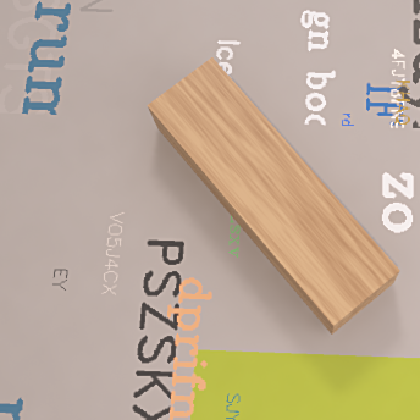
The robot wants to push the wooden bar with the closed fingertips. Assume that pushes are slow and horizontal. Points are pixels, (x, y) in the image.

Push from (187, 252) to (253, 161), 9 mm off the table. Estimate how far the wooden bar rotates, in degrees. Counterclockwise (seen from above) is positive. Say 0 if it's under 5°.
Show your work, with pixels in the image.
In the image, it goes mostly up.
The center of mass is at (271, 195). Projected to the push's height, it's at (272, 199).
The push's line passes left of the center of mass.
Pushing up, left of the center of mass, turns it clockwise.
Answer: -27
